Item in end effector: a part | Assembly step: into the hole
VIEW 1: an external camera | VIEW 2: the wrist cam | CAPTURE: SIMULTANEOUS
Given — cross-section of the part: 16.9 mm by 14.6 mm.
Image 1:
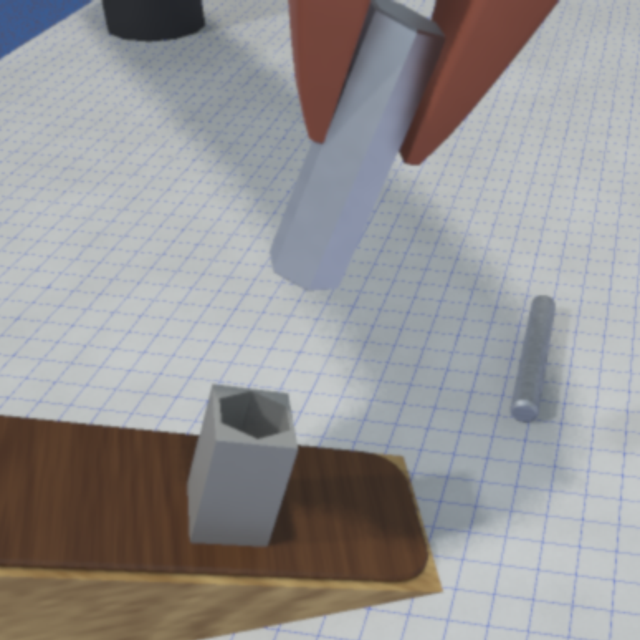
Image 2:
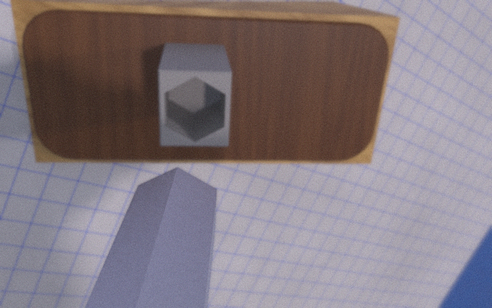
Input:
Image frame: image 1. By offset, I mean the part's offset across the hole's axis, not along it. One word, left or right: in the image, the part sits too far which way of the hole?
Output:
right

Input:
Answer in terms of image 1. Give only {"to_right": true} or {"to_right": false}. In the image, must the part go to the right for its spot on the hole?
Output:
{"to_right": false}

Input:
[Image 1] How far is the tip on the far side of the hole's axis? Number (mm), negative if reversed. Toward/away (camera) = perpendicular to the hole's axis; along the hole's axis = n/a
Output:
6.7

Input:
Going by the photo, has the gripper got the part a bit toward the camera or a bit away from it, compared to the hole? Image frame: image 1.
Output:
A bit away from the camera, 6.7 mm.

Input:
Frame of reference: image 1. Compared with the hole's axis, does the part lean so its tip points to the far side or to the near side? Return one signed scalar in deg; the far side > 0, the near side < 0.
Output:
-1.4
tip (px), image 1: [302, 271]
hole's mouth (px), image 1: [254, 414]
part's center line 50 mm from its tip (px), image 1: [391, 56]
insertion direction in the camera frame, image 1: [-0.35, 0.78, 0.51]
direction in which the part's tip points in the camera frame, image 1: [-0.44, 0.77, 0.47]
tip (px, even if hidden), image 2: [178, 204]
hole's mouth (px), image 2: [195, 110]
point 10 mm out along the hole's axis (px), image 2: [195, 125]
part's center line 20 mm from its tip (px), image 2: [160, 276]
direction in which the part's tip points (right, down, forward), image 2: [0.00, -0.43, 0.90]
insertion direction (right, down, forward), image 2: [-0.10, -0.43, 0.90]
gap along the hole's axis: 35.4 mm
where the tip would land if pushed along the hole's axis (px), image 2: [182, 132]
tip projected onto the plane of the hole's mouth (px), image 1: [266, 399]
